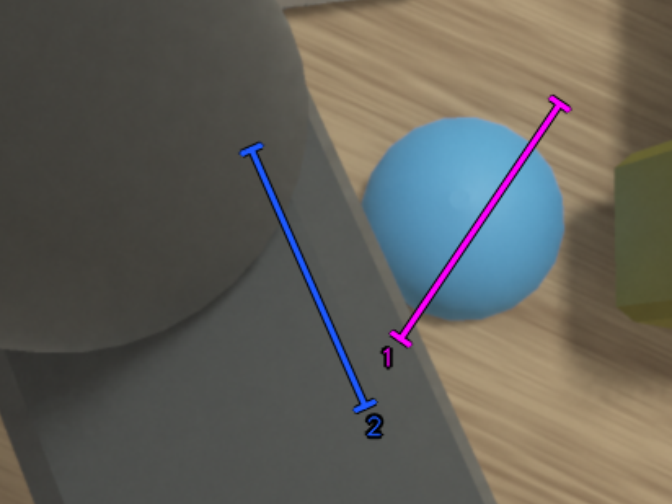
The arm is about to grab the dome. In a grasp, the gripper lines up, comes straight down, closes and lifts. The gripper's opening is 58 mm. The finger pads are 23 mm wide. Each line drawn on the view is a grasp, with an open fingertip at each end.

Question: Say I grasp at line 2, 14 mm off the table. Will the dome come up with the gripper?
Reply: No.
